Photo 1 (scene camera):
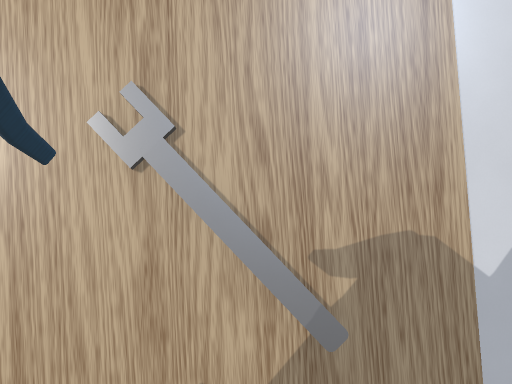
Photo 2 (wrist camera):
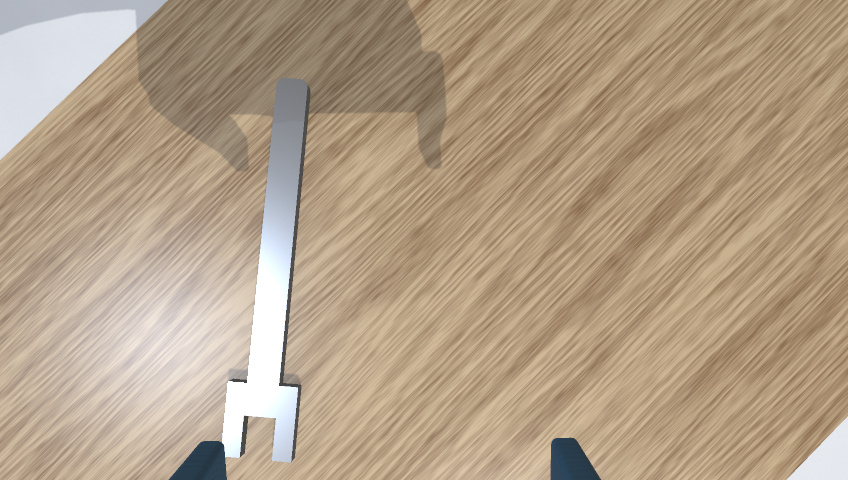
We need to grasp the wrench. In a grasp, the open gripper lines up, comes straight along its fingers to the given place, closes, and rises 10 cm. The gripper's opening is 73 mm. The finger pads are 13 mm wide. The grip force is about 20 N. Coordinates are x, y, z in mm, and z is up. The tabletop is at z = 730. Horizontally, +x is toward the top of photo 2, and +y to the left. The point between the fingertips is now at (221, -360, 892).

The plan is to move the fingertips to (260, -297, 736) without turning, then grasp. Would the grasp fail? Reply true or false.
false
